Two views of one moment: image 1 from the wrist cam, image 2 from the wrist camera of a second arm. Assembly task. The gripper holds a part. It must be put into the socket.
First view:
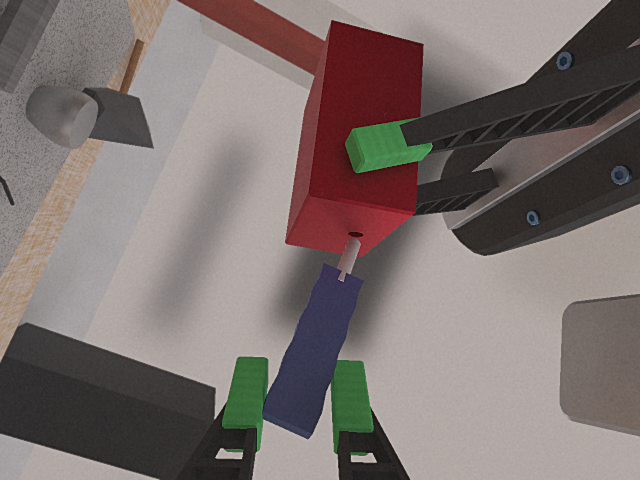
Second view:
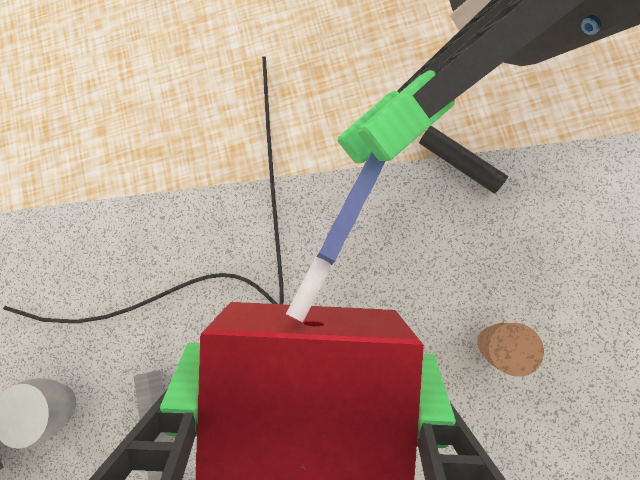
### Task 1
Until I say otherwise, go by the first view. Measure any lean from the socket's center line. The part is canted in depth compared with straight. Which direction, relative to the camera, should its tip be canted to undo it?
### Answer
Toward the camera

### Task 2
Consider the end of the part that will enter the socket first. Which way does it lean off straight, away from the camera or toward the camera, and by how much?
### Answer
Away from the camera, 29°

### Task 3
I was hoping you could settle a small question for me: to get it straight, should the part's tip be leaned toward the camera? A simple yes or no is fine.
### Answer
Yes

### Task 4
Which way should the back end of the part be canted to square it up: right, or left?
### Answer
It should be canted right.

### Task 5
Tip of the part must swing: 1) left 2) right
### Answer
1

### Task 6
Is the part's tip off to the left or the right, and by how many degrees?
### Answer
The right, 10°

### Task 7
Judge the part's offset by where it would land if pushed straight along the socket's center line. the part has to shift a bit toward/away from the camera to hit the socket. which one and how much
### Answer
toward, 4 mm
